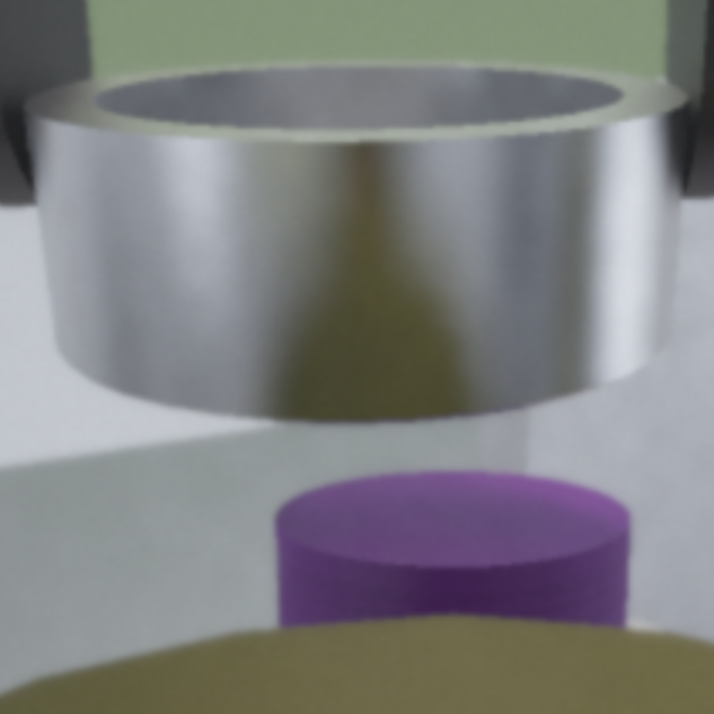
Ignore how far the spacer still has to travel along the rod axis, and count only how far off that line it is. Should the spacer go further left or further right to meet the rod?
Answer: right

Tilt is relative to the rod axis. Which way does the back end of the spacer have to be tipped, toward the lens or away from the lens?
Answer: Away from the lens

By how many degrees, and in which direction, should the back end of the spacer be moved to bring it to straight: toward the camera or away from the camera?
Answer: 9°, away from the camera

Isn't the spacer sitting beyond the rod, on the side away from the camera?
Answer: No

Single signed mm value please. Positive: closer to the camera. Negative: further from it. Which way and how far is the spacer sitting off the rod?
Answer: 4
